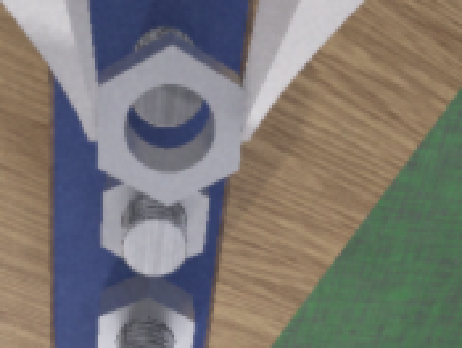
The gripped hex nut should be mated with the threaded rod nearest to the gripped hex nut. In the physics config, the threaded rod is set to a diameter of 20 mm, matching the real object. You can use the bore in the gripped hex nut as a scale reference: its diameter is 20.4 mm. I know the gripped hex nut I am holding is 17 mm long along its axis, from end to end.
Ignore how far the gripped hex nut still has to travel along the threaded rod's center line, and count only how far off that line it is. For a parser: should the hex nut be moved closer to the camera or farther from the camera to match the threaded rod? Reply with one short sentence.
It should be moved closer to the camera.
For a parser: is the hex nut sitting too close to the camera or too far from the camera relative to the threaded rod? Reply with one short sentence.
It is too far from the camera.
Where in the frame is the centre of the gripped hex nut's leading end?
[167, 108]
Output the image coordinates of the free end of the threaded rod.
[167, 91]
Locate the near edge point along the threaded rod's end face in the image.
[164, 56]
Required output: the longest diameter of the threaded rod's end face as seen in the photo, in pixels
71 px
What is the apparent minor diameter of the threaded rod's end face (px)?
69 px
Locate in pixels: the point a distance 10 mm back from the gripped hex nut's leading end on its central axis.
[168, 120]
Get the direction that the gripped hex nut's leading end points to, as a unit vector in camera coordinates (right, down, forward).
[0.00, -0.44, 0.90]
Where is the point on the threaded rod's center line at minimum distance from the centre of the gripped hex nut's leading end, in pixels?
[167, 101]
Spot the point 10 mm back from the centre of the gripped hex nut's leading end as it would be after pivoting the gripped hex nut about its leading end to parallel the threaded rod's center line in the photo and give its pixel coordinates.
[168, 122]
